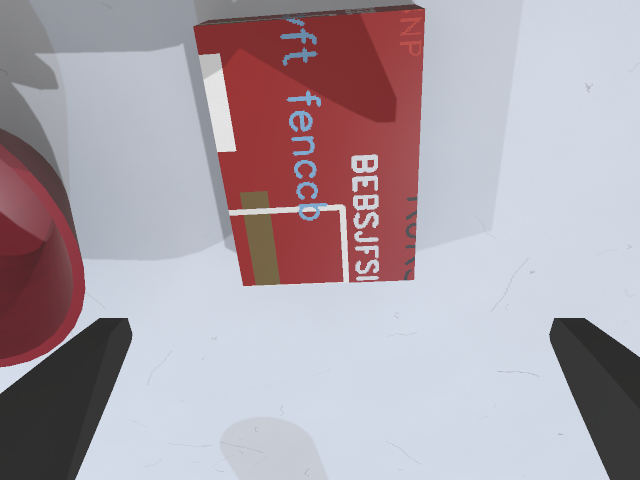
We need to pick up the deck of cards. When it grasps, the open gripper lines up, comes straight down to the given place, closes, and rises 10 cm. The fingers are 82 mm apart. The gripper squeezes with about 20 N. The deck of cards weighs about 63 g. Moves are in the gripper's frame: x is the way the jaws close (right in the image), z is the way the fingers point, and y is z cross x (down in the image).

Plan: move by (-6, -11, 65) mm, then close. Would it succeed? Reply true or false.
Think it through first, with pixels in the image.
Open fingertips: (182, 157) and (452, 154)
Their height above the table: 11 mm
Way in: clear.
The fingers overlap it by 6 mm from their tips.
Width at the pads: 58 mm
Once gripped, the pads press on it head-on.
Weight: about 63 g
Center of mass: (319, 161), 3 mm horizontally from the middle of where it's gripped
The pads can hold that.
Answer: true
